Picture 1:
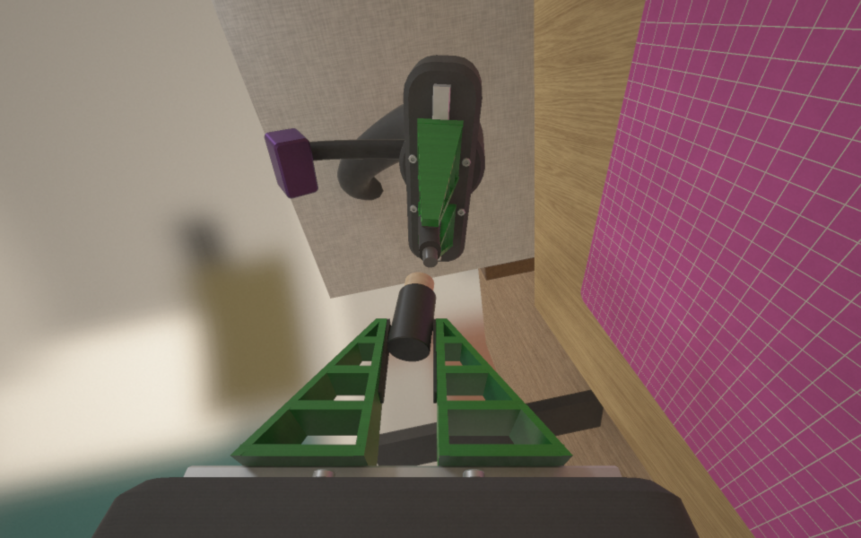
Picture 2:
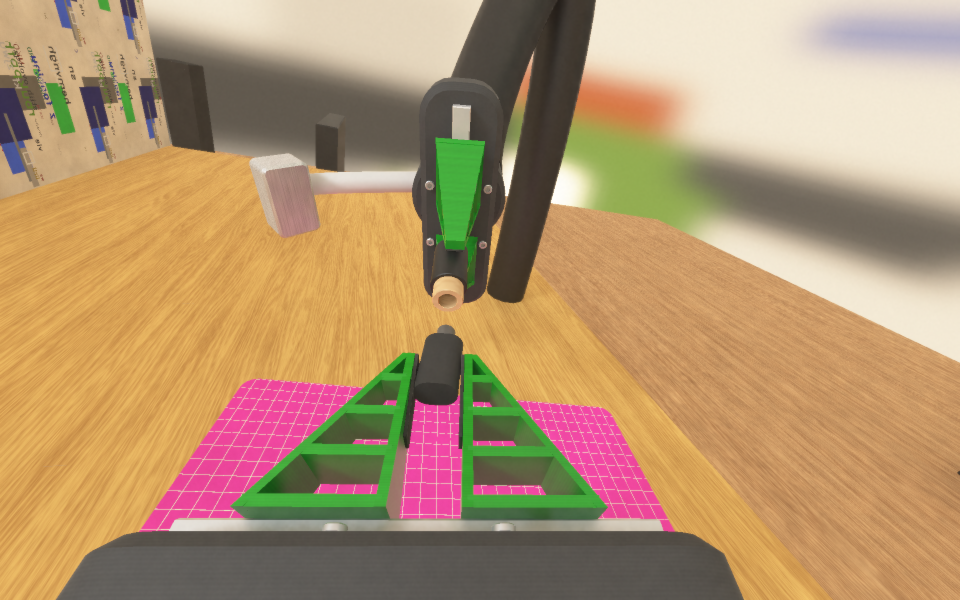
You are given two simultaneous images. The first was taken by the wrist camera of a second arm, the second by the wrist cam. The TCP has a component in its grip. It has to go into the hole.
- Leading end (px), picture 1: (430, 262)
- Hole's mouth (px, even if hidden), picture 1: (419, 282)
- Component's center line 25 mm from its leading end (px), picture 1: (428, 228)
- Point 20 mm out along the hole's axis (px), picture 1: (425, 252)
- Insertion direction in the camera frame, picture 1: [-0.10, 0.68, -0.73]
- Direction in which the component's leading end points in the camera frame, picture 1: [0.04, 0.72, -0.69]
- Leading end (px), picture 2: (446, 331)
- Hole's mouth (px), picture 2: (447, 301)
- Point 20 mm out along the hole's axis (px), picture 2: (444, 339)
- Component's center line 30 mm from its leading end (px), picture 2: (435, 393)
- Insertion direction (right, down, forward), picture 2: [-0.01, -0.68, 0.73]
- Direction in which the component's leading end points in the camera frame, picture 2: [0.03, -0.57, 0.82]
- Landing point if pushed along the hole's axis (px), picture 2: (448, 307)
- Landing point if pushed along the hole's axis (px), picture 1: (427, 283)
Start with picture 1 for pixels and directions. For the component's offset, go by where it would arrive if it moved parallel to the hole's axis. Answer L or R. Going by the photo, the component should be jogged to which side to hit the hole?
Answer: L
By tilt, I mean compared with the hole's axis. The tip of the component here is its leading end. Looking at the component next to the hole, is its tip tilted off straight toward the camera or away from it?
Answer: Its tip is tilted off away from the camera.
